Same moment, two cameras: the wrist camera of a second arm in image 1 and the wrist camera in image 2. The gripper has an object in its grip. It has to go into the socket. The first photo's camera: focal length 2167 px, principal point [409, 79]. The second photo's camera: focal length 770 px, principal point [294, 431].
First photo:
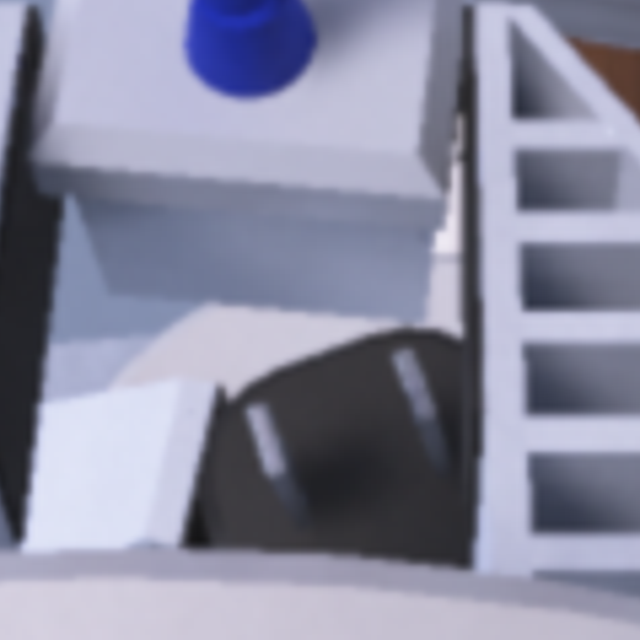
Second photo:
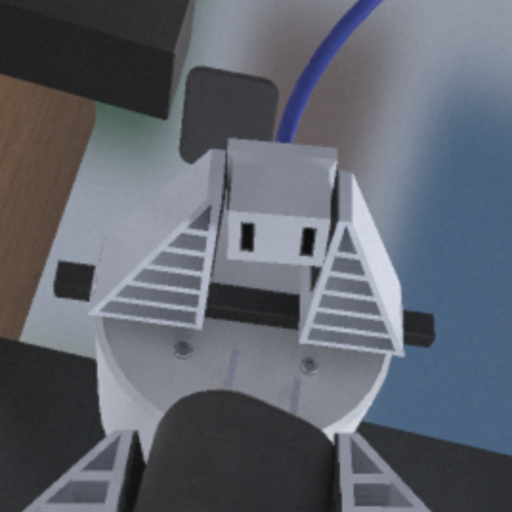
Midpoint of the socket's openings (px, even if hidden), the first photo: [279, 219]
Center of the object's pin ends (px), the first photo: [340, 410]
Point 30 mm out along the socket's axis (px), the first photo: [306, 380]
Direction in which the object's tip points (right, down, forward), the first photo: [-0.12, -0.48, -0.87]
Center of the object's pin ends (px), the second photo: [259, 371]
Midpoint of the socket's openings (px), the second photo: [277, 239]
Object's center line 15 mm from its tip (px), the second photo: [247, 437]
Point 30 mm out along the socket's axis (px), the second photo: [273, 347]
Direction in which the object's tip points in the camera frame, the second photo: [0.11, -0.80, 0.59]
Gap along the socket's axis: 36 mm
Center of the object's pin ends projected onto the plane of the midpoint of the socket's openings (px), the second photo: [266, 239]
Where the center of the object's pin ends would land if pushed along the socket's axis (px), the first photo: [315, 223]

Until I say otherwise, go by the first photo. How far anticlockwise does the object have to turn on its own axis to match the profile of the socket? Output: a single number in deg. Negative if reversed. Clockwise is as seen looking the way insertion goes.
25

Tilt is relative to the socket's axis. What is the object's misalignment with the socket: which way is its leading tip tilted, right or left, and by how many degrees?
Left, 6 degrees

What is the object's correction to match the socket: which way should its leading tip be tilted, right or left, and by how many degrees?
Right, 6 degrees

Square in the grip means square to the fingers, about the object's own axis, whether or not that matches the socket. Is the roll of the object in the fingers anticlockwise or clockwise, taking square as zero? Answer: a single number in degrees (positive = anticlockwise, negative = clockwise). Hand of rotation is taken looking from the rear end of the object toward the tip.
-30

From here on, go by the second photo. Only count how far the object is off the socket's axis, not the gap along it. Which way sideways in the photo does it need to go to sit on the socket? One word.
right

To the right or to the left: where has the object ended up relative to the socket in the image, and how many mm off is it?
To the left, 2 mm
